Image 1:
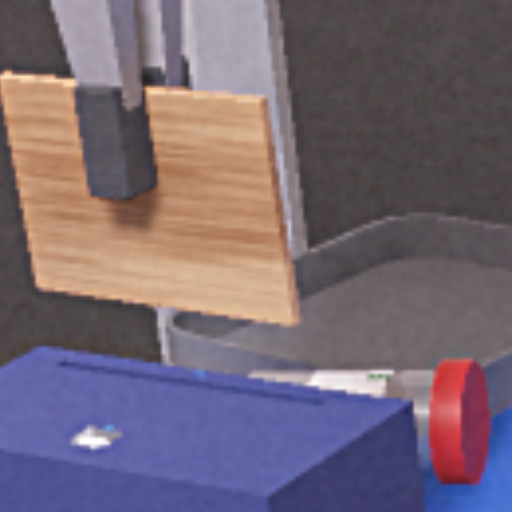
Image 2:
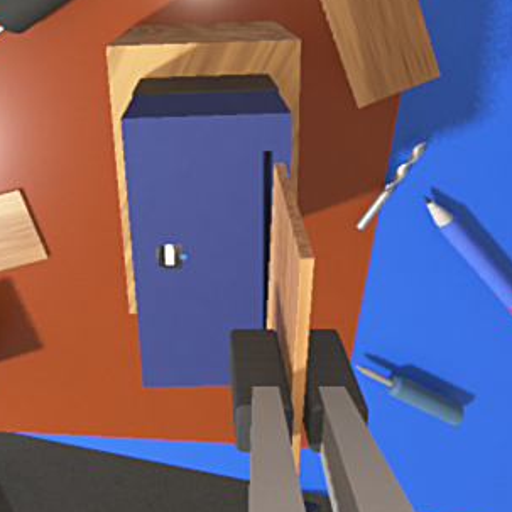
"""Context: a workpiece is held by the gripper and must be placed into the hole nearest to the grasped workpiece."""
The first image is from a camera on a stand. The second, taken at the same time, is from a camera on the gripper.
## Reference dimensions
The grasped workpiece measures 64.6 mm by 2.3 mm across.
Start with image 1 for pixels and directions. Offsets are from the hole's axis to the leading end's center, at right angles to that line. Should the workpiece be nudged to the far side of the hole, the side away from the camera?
No
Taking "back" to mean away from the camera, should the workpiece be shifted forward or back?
forward
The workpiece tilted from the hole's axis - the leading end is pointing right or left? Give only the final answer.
right
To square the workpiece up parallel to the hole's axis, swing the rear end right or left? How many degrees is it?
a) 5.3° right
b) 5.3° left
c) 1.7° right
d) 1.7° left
c
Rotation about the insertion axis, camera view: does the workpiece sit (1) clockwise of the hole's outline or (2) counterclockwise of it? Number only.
1
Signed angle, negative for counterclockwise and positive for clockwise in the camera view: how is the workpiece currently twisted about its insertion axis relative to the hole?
2.0°
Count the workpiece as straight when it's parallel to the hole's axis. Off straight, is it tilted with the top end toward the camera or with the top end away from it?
Top toward
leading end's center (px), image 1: [165, 304]
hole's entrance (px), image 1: [188, 382]
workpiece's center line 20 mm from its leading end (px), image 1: [148, 208]
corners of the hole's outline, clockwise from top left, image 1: [55, 365], [64, 361], [329, 400], [320, 405]
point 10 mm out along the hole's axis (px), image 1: [181, 334]
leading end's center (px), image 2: [273, 275]
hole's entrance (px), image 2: [267, 253]
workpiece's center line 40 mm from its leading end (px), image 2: [293, 395]
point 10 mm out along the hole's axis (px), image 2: [271, 272]
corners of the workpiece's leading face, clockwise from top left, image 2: [274, 164], [283, 164], [272, 373], [264, 373]
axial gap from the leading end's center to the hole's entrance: 16.0 mm
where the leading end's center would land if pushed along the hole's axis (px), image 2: [266, 245]
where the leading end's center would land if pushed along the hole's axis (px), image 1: [175, 381]
